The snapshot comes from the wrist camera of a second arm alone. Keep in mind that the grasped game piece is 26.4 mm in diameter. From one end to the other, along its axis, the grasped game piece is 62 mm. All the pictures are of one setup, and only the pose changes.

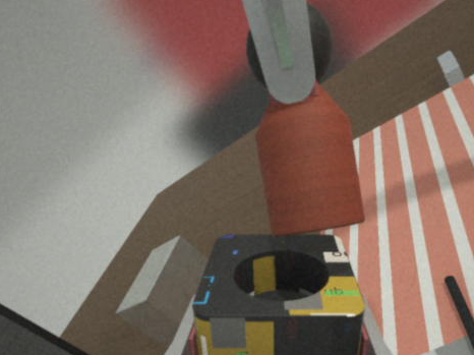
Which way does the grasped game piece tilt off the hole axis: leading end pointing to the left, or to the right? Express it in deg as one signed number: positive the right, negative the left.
11

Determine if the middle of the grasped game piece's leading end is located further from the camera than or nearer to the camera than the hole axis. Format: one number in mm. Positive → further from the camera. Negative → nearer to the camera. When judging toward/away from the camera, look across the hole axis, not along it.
-0.6
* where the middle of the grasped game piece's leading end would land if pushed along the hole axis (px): (315, 275)

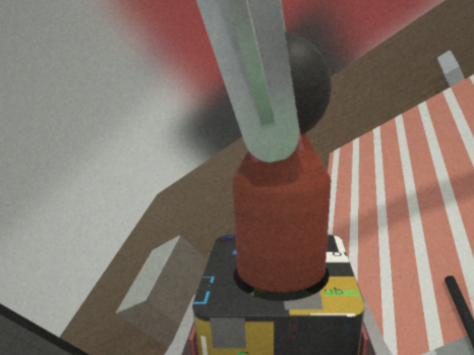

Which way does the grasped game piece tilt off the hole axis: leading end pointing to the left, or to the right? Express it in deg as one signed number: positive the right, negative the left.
0

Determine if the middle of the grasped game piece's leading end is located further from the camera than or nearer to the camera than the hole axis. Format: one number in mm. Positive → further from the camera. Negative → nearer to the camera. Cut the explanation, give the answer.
0.0
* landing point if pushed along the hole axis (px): (281, 272)

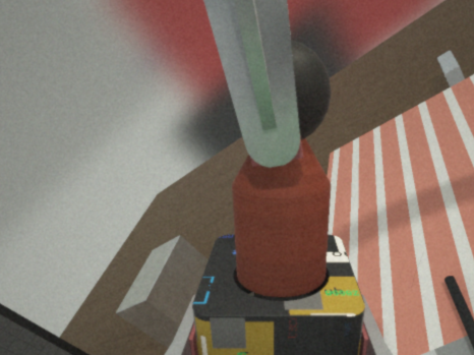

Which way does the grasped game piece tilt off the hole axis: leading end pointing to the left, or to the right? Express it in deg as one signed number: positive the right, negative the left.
0

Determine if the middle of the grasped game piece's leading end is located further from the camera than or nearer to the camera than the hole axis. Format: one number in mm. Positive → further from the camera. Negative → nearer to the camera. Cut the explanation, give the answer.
-1.0
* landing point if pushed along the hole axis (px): (281, 274)

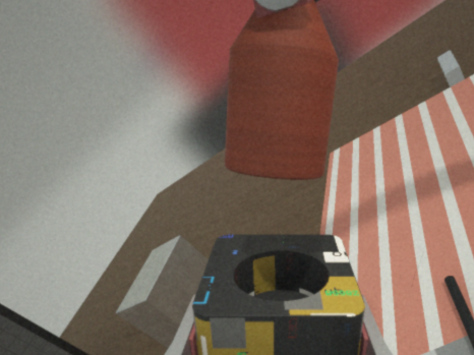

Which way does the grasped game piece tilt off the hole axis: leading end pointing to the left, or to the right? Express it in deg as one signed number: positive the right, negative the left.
-5

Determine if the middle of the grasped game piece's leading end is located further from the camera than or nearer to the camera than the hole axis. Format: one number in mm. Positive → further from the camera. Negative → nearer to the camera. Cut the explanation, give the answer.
0.8
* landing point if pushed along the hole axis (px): (274, 271)

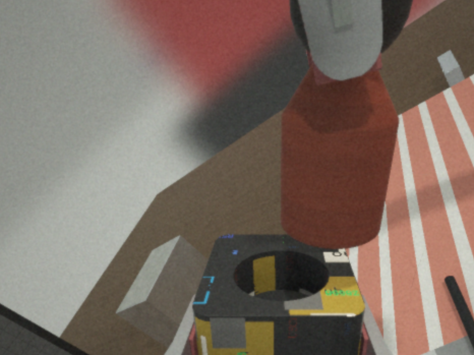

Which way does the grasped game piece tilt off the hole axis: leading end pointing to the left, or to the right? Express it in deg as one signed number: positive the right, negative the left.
-1

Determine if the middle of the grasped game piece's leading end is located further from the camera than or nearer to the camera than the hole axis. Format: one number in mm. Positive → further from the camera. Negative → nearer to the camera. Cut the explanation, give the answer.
-3.9
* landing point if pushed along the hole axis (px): (325, 281)

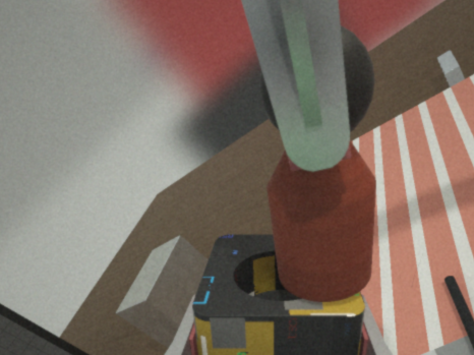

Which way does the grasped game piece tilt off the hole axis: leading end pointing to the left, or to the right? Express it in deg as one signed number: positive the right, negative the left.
5

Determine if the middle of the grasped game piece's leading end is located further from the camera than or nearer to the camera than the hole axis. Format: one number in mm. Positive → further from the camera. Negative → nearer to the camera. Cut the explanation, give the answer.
-3.6
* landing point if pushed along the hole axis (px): (323, 281)

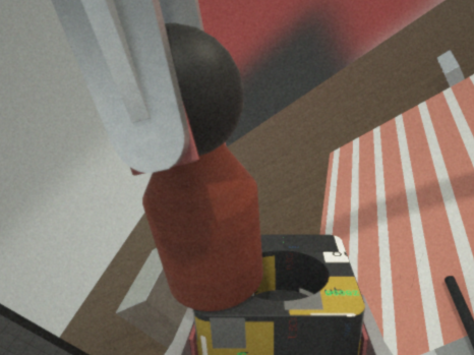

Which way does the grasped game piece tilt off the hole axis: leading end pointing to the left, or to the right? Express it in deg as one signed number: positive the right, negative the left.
2

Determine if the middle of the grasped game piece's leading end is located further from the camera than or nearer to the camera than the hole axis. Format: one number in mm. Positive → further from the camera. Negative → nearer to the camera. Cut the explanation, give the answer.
-4.9
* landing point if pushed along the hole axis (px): (217, 284)

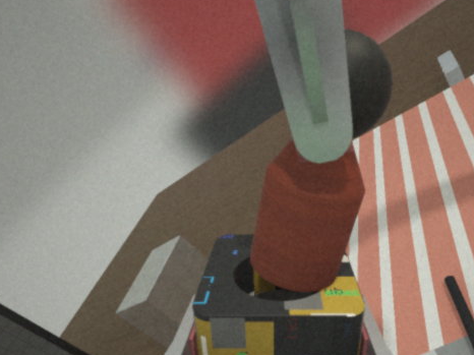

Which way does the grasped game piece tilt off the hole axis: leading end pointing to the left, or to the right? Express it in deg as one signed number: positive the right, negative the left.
-11

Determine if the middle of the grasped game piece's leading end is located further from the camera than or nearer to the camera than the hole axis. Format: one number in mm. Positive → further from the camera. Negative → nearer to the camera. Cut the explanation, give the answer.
0.0
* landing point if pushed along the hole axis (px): (293, 273)
